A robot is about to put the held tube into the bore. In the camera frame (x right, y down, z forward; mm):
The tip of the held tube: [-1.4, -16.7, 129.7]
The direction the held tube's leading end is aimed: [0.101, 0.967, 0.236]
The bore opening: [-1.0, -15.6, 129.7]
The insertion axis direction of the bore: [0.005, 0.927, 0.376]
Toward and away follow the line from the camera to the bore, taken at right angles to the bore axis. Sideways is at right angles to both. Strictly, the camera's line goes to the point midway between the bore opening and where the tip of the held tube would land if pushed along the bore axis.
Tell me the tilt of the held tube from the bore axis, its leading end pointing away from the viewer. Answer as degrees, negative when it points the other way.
-8
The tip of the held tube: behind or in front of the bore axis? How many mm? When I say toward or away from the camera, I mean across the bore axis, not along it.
Behind, 0.4 mm
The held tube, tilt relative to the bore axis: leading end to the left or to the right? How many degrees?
Right, 5°
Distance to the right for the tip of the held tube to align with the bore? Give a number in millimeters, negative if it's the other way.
0.3
